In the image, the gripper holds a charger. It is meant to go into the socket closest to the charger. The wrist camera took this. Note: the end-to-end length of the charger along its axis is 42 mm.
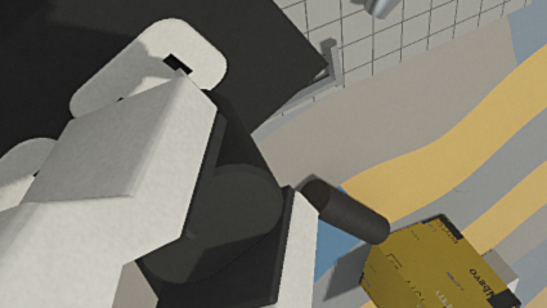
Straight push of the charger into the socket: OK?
No. Swing the charger's back end 5° right and 18° farther from the camera, pivoting on its tip. Twist it 4° counterclockwise, as seen from its back end. Then guide it straight in.
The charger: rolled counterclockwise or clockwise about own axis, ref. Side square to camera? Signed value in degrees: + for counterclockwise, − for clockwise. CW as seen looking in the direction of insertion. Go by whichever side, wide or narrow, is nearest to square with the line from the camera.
22
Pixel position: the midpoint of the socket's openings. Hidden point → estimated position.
(153,87)
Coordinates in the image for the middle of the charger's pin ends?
(161,100)
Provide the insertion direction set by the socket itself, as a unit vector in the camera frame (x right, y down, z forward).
[-0.59, -0.66, 0.46]
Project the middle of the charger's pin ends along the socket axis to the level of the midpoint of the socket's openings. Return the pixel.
(152,88)
